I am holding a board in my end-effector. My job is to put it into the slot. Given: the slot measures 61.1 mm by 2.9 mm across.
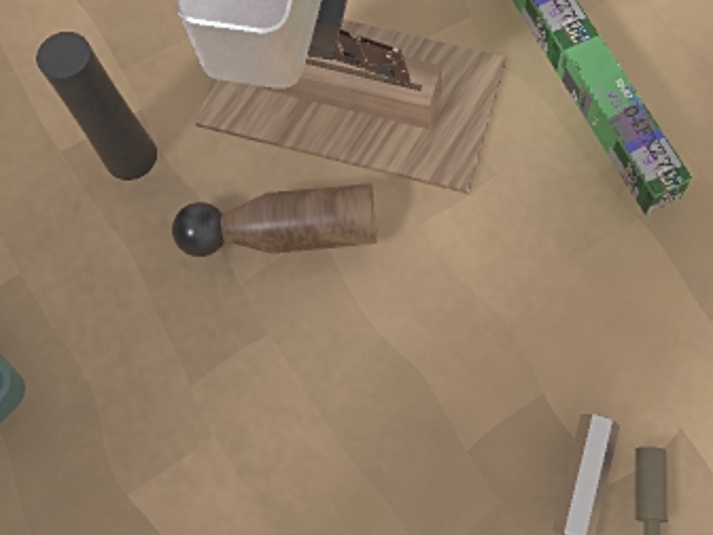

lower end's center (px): (338, 59)
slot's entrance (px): (348, 70)
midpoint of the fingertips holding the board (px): (326, 44)
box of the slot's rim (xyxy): [275, 50, 422, 91]
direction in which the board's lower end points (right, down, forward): [0.07, 0.17, 0.98]
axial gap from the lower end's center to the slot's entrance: 12.8 mm
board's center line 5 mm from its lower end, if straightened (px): (337, 52)
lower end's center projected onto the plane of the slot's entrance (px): (341, 75)
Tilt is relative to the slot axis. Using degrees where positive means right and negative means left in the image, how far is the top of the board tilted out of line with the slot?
-6°
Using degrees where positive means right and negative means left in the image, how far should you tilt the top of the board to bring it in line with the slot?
6°
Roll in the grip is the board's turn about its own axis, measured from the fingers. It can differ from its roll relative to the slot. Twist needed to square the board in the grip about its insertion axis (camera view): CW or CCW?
CCW
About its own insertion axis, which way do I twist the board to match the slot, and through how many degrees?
Counterclockwise, through 5 degrees.
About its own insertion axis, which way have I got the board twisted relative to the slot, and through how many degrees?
Clockwise, through 5 degrees.
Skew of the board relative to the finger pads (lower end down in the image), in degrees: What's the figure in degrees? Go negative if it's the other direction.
-15
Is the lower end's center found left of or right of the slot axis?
left
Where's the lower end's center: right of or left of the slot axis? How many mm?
left, 3.0 mm
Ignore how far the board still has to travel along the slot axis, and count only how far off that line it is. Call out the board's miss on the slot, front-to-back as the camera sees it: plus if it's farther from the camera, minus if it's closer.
-1.7 mm
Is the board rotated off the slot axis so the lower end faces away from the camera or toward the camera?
away
